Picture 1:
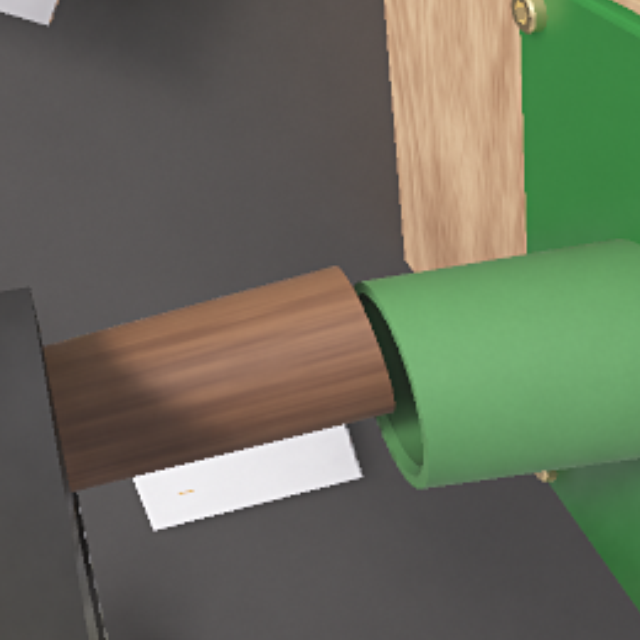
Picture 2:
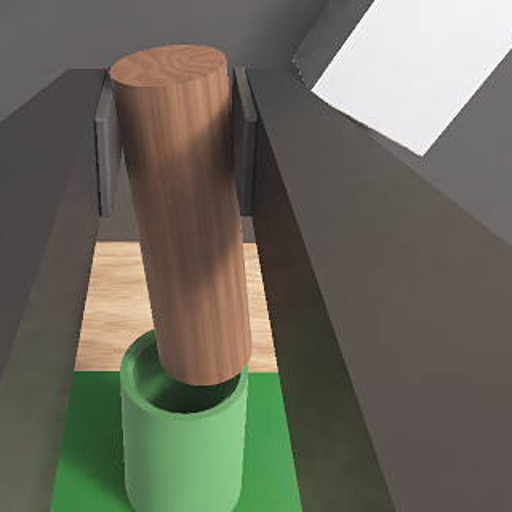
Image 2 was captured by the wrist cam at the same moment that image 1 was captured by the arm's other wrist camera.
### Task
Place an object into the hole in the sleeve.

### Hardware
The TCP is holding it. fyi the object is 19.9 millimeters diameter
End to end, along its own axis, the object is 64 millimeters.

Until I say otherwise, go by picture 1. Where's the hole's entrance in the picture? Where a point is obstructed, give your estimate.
(386, 382)
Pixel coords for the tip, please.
(362, 337)
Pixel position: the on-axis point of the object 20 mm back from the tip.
(218, 375)
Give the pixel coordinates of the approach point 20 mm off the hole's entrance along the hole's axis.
(235, 405)
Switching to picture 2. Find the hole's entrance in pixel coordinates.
(184, 367)
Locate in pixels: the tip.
(205, 348)
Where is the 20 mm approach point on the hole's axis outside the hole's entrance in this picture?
(184, 290)
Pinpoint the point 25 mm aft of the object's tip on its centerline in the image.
(192, 252)
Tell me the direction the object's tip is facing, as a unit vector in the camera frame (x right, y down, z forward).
[0.12, 0.90, 0.43]
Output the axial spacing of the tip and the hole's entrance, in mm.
1.3
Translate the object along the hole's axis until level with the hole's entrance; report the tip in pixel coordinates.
(205, 353)
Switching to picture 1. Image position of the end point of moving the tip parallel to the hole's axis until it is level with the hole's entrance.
(372, 335)
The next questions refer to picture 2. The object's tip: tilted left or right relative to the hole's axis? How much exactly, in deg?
7° right
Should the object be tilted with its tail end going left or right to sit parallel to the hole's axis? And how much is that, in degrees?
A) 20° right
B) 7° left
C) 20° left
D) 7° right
D
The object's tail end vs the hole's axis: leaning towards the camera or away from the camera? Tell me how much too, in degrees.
1° towards
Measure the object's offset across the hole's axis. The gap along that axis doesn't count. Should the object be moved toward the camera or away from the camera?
toward the camera
